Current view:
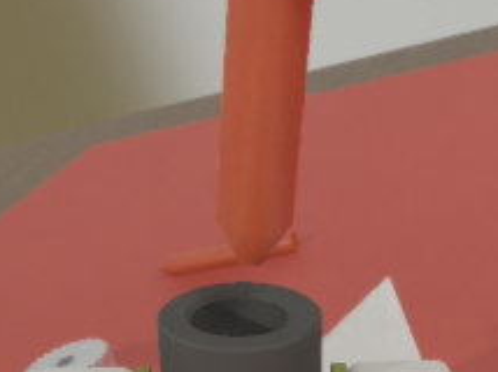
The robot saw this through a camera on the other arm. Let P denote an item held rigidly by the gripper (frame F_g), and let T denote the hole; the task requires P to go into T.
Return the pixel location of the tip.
[251, 260]

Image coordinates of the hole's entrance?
[239, 312]

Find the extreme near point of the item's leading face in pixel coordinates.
[251, 266]

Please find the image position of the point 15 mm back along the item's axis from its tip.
[260, 134]

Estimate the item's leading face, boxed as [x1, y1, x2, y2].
[238, 255, 263, 266]

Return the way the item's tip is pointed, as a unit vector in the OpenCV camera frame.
[-0.07, 0.86, 0.50]

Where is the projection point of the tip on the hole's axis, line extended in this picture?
[238, 258]

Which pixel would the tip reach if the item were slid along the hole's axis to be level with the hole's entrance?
[252, 315]

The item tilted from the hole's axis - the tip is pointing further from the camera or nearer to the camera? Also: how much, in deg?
3 deg further

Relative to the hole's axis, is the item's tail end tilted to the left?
No

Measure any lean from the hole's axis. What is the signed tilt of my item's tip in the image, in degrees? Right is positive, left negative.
-5°
